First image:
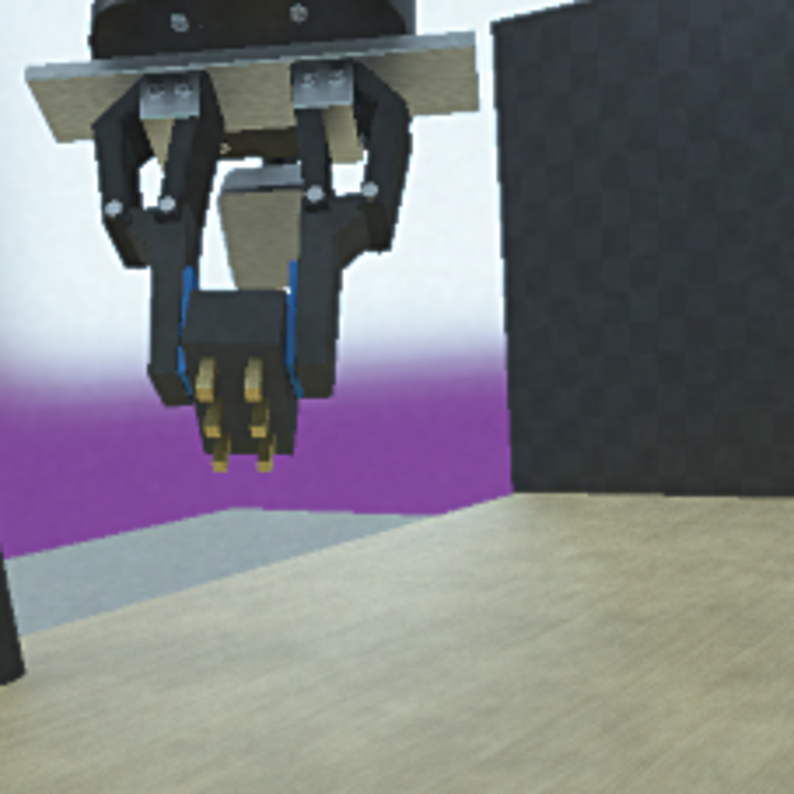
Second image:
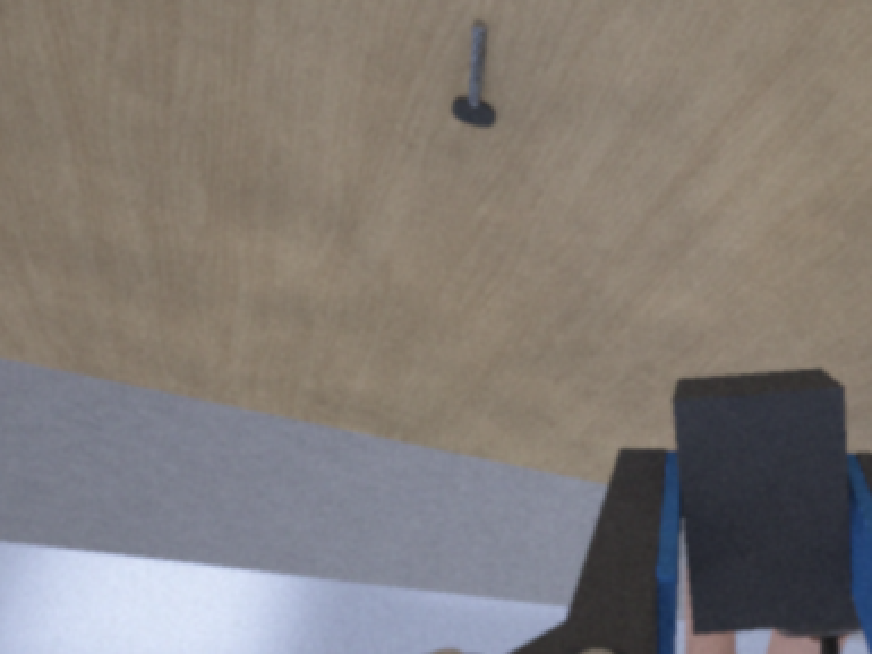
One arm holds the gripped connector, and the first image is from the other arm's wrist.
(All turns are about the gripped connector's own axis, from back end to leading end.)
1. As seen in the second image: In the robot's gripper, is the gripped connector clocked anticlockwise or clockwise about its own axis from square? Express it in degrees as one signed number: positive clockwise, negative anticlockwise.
-6

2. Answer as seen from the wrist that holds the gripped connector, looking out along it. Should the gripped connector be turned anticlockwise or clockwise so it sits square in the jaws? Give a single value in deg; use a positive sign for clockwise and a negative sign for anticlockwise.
6

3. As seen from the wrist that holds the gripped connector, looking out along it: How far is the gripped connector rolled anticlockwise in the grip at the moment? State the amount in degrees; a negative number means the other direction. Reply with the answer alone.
6

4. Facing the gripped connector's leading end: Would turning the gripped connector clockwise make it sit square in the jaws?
no
